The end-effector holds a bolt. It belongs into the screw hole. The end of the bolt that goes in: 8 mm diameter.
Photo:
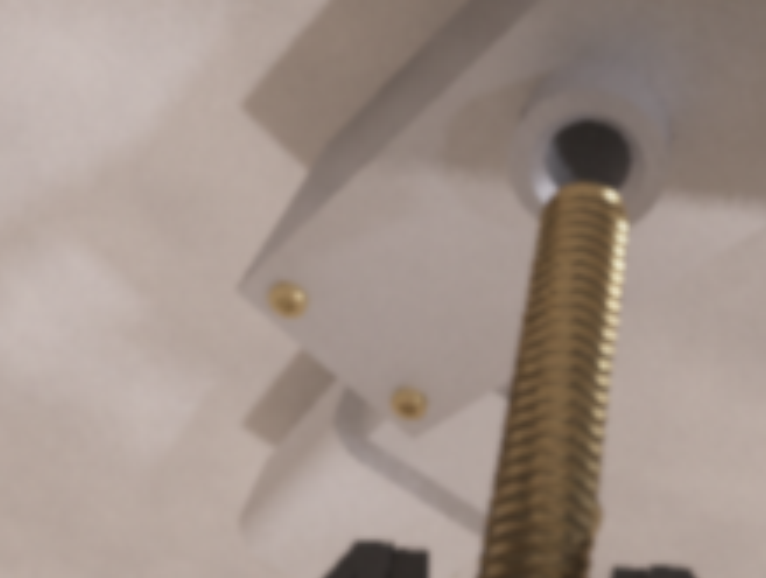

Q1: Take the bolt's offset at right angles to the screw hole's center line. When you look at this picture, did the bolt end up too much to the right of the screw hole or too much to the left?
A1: right

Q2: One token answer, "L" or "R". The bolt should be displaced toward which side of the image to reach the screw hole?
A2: L

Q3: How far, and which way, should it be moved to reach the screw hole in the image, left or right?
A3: 0.8 mm left

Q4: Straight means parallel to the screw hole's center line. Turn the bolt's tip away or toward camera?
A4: away

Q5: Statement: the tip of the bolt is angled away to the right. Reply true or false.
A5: false

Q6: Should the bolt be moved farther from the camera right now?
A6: Yes

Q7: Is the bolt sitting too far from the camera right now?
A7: No
